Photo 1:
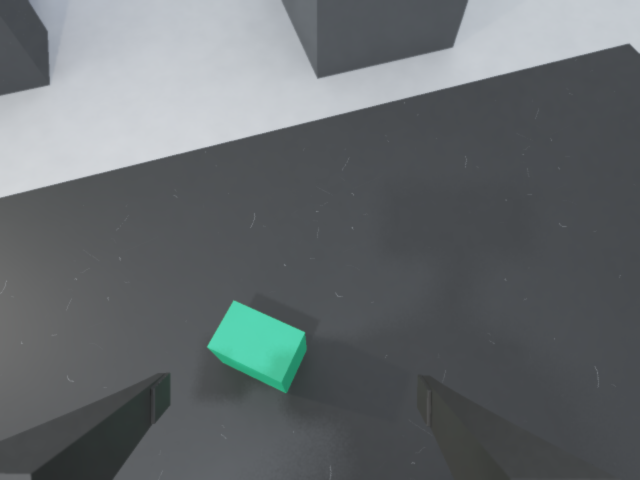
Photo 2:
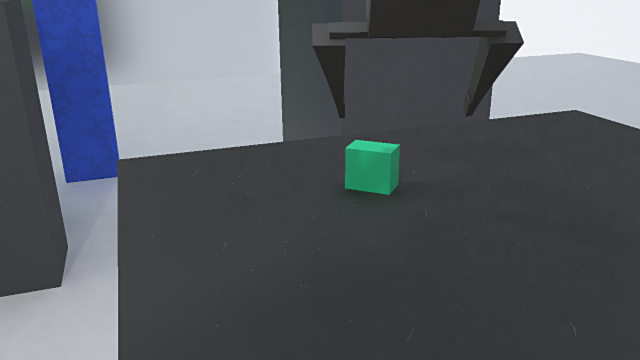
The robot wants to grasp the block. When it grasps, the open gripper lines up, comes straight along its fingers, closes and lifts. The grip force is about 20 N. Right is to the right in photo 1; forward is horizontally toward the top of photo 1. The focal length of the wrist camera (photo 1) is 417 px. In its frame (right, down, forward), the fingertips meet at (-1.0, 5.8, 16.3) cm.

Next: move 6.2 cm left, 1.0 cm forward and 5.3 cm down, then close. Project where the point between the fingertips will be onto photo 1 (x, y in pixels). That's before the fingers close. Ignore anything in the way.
(178, 385)

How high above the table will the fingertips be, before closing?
2.1 cm

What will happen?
A finger hits the block on the way in.

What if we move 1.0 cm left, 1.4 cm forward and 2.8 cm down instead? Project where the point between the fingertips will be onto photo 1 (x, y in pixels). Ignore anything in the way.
(276, 367)

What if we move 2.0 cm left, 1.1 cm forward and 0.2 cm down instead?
(246, 361)
